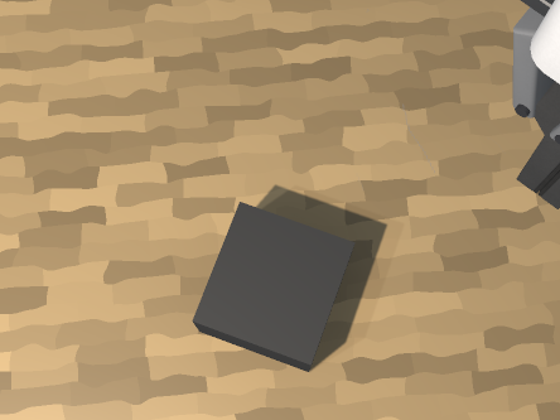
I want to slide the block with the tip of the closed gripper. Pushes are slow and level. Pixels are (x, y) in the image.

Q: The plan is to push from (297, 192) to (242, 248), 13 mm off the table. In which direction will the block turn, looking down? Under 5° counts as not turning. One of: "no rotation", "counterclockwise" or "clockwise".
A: counterclockwise
